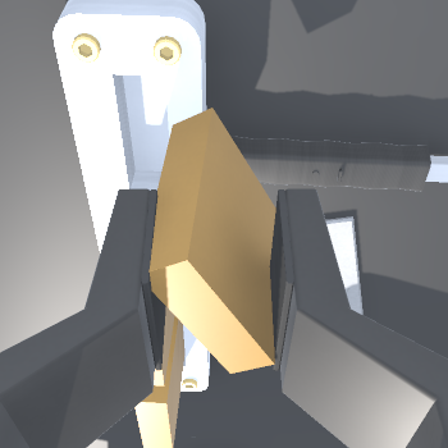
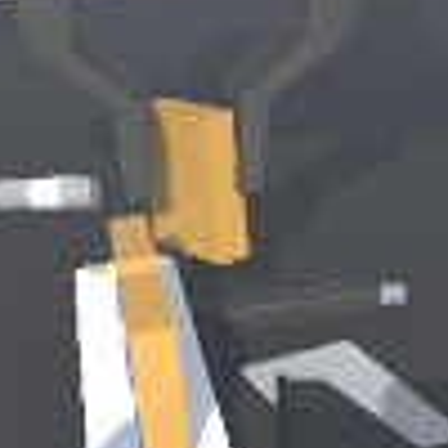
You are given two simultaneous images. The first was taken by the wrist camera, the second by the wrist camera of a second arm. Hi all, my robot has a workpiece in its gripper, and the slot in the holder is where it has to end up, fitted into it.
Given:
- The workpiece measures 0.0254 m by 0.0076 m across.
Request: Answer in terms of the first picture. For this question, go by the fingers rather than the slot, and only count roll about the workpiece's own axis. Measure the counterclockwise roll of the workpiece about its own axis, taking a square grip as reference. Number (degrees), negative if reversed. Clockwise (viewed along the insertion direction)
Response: +29
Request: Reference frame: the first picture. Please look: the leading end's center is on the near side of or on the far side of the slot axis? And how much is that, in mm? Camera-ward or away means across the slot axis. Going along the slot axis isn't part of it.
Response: Near side, 3 mm
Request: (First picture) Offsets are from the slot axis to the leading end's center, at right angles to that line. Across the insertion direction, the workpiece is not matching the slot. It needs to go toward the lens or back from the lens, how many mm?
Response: Back from the lens, 3 mm.
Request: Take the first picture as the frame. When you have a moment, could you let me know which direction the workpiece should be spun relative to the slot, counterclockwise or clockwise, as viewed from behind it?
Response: Clockwise
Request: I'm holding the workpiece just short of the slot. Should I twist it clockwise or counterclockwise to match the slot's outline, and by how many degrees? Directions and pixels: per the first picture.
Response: Clockwise, 29 degrees.
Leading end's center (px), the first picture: x=229, y=171
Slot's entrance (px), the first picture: x=145, y=139
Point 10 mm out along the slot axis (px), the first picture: x=137, y=174
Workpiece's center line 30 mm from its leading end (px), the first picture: x=213, y=306
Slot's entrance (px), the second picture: x=135, y=295
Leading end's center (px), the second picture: x=201, y=247
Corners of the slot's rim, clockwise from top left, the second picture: x=112, y=277, x=150, y=272, x=160, y=315, x=119, y=321
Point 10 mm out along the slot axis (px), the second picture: x=130, y=255
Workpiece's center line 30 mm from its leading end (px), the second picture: x=185, y=121
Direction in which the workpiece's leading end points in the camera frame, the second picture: [0.10, 0.86, 0.51]
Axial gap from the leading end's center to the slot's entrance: 9 mm
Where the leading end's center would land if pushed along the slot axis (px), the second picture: x=205, y=284
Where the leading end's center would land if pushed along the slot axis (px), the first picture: x=231, y=140
